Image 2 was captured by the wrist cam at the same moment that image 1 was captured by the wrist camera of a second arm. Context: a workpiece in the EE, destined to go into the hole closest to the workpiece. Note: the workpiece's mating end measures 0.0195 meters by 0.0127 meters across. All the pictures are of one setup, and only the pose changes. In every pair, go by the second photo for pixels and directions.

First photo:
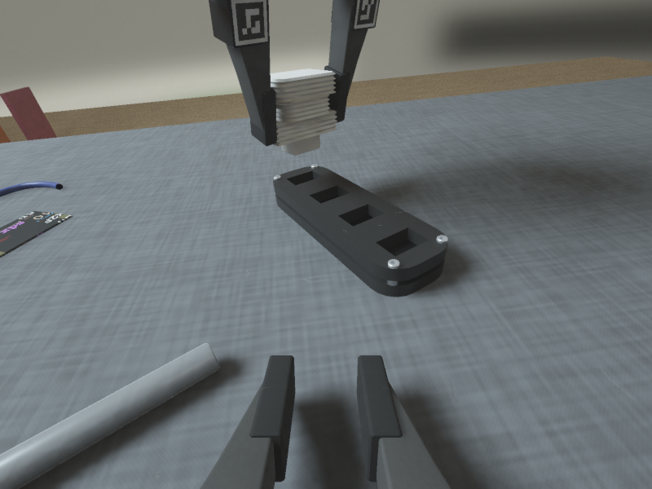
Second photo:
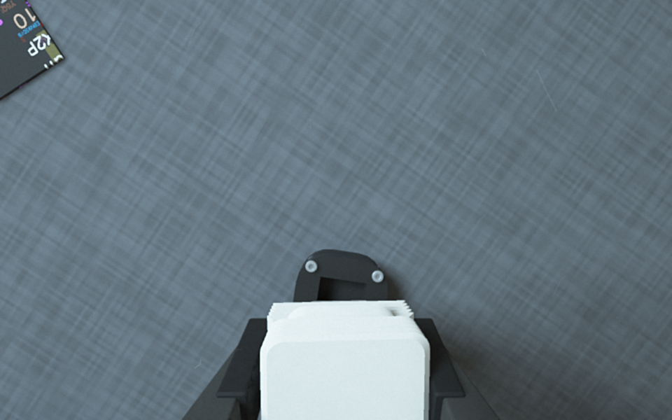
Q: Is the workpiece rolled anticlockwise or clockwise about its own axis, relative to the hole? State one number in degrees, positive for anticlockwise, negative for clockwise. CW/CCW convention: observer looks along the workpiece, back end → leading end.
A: 9

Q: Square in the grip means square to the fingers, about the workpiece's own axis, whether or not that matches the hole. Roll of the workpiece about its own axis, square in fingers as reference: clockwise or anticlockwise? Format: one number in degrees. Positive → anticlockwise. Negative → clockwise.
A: 0

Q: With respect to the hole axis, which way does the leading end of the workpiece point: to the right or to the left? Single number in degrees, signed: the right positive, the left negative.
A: -2

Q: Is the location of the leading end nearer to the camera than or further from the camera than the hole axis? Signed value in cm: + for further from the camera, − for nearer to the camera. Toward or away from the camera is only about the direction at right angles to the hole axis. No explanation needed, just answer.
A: 0.2

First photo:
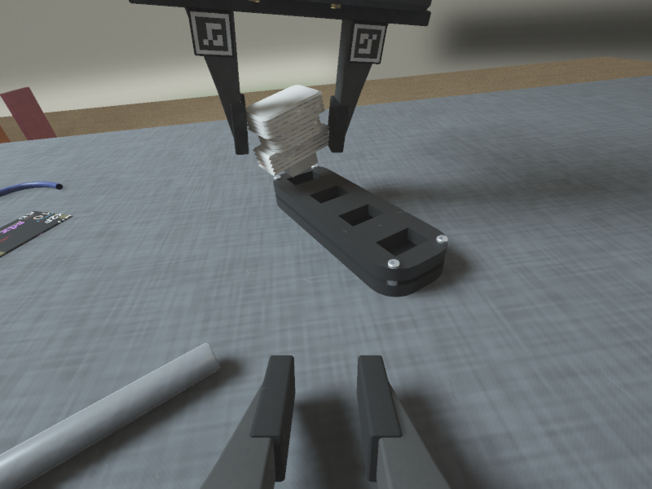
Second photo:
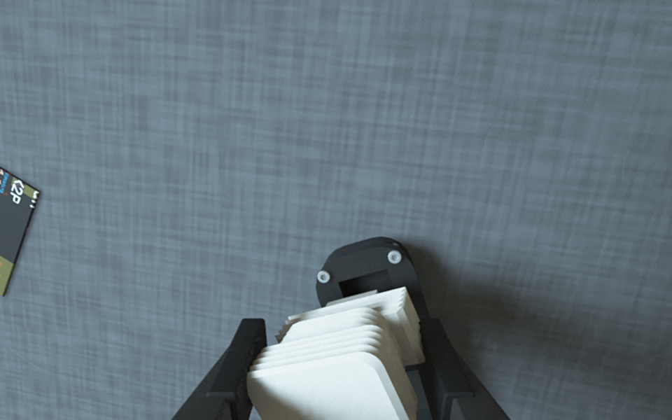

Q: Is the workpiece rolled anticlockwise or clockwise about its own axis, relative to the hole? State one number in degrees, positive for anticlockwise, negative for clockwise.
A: 5

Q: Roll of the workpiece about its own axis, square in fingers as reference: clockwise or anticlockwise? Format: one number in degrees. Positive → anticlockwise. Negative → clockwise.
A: 25

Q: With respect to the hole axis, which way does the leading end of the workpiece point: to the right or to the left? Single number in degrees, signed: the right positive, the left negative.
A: 8

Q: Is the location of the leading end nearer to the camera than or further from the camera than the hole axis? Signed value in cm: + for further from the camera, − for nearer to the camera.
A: 0.4

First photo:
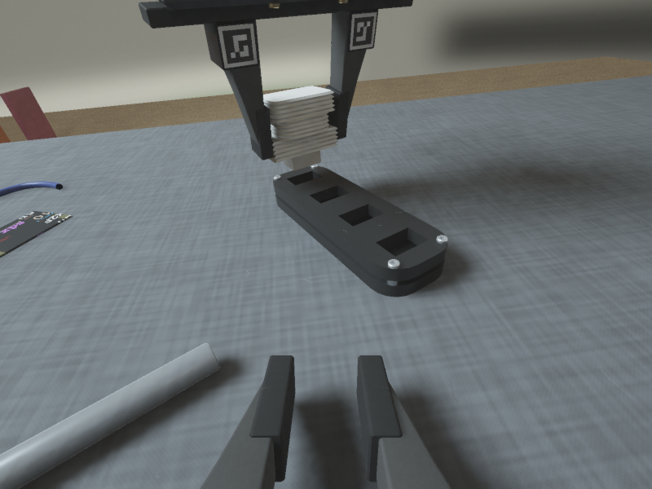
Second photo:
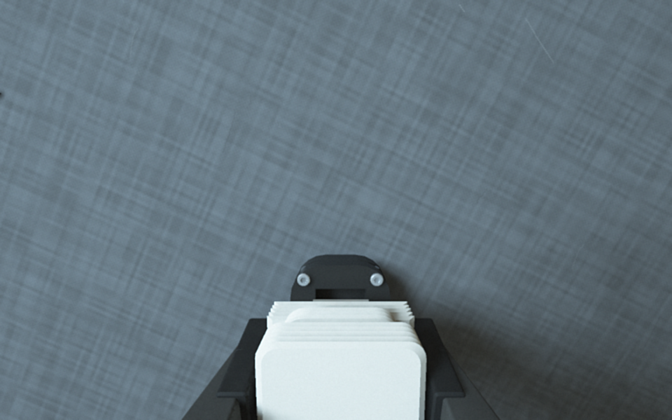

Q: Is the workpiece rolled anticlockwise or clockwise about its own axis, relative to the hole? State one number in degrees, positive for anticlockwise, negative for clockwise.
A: 0

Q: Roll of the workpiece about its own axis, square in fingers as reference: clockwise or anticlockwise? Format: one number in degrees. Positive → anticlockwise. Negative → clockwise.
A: 0

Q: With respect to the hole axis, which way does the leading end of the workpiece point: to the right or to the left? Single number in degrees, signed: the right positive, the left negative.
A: 0

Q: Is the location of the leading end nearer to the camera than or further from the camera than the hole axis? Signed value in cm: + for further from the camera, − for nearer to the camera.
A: 0.0

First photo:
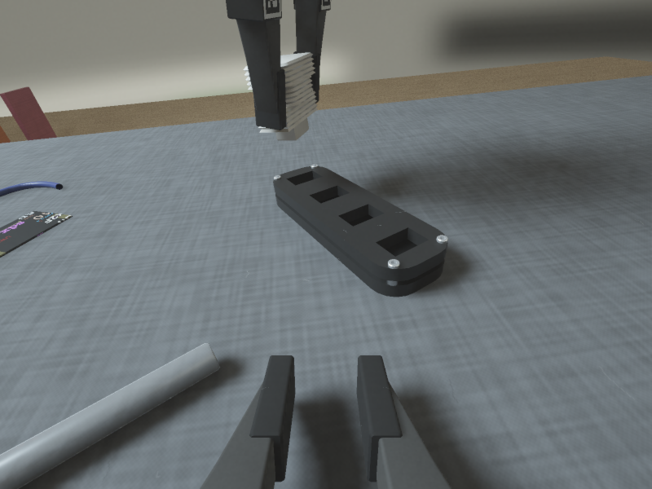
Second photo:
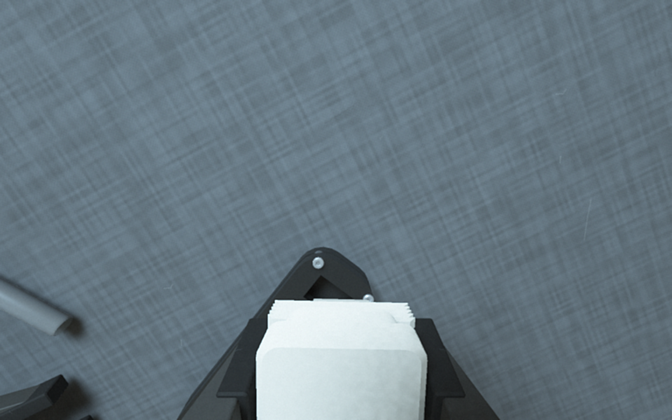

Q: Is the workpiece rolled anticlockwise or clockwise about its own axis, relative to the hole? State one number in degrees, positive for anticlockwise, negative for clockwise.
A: 37

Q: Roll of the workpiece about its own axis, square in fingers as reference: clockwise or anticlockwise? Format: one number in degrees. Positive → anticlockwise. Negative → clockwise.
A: -1

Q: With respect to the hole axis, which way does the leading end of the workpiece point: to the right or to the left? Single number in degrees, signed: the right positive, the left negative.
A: 2

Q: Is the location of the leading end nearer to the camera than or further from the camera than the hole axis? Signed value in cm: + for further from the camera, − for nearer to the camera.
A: -0.6

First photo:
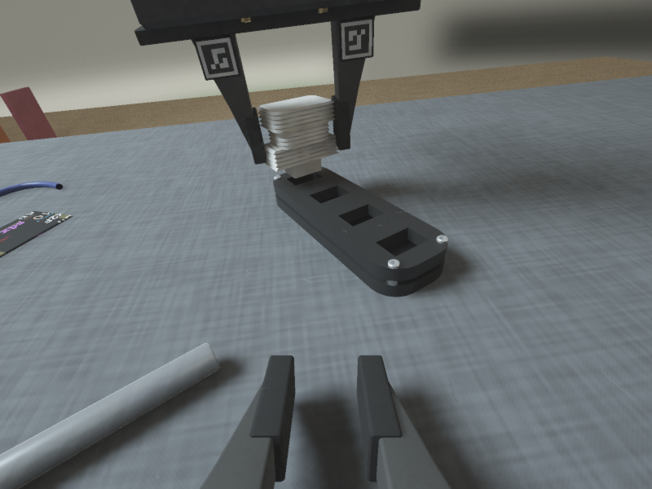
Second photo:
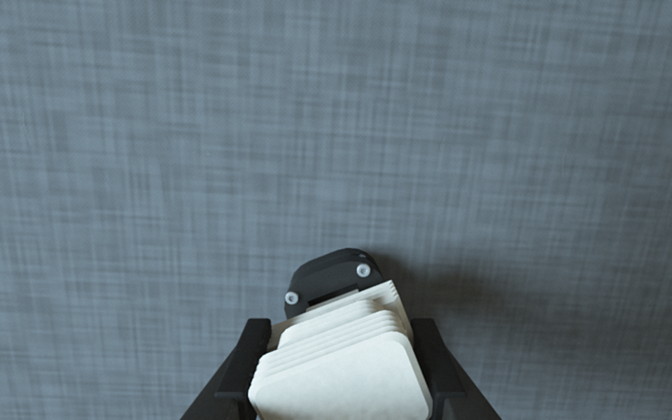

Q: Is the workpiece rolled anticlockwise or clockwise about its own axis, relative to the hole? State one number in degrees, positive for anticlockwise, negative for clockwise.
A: 0

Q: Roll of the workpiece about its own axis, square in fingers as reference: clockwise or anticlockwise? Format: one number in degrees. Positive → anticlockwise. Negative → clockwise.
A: 22

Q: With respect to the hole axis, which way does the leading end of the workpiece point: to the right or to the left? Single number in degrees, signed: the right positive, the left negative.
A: 0

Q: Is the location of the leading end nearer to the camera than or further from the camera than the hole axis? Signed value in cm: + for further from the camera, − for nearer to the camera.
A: 0.0

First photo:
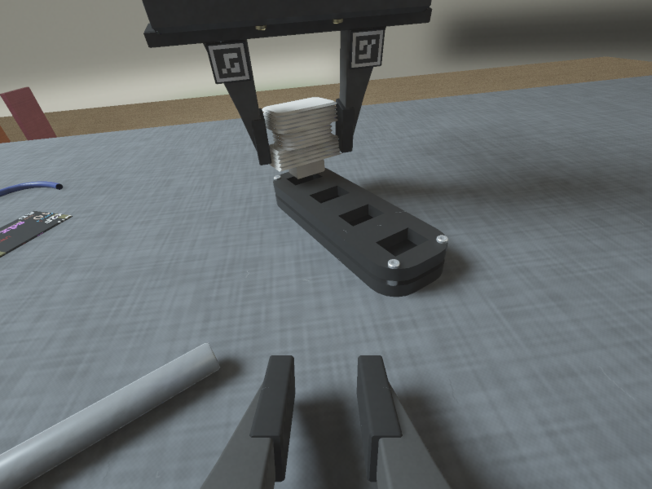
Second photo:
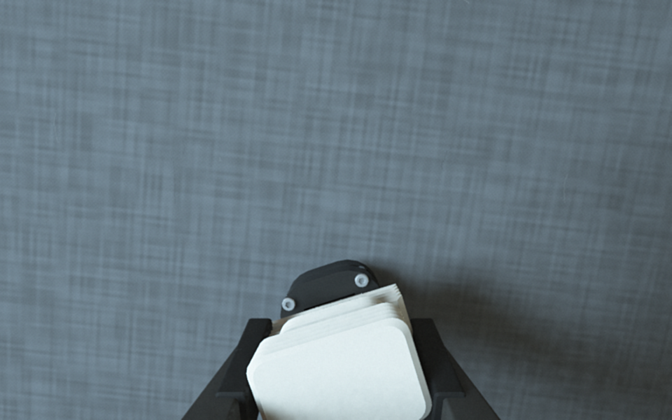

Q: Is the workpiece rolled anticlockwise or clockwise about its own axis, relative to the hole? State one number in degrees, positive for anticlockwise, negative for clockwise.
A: -1

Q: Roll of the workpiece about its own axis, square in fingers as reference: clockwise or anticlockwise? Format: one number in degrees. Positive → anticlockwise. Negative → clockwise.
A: 18

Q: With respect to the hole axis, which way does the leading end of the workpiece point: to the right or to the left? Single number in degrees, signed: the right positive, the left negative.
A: 0

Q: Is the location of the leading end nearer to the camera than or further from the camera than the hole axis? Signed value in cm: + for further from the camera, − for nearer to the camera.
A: -0.1
